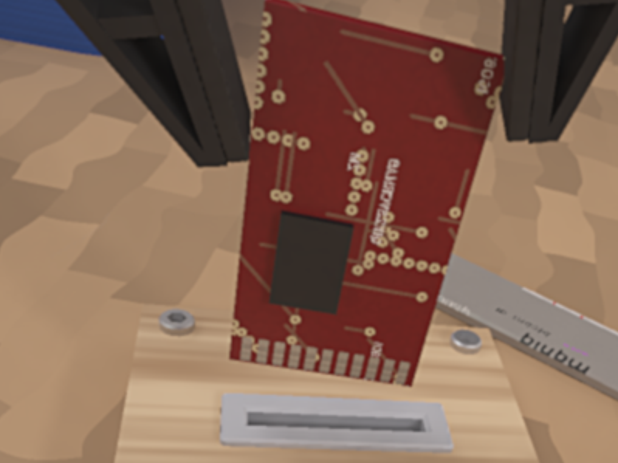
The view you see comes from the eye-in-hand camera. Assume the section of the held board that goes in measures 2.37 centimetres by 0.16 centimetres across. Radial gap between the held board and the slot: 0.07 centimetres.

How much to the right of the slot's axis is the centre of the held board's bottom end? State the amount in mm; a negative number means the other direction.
-3.1
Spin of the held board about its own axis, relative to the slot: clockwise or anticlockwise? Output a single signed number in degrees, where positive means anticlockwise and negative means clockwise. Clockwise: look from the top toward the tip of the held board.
-5
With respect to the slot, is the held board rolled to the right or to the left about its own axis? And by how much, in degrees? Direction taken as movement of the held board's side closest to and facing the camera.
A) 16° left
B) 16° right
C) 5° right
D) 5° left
D
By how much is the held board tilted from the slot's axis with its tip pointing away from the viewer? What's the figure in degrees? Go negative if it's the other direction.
0
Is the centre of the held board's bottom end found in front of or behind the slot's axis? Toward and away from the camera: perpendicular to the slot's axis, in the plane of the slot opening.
In front
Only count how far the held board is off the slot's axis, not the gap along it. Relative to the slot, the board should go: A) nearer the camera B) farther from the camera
B
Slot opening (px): [338, 419]
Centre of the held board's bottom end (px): [322, 371]
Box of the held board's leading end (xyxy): [228, 353, 411, 388]
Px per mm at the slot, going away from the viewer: 4.6
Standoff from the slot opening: 9.6 mm
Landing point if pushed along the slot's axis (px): [315, 425]
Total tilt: 3°
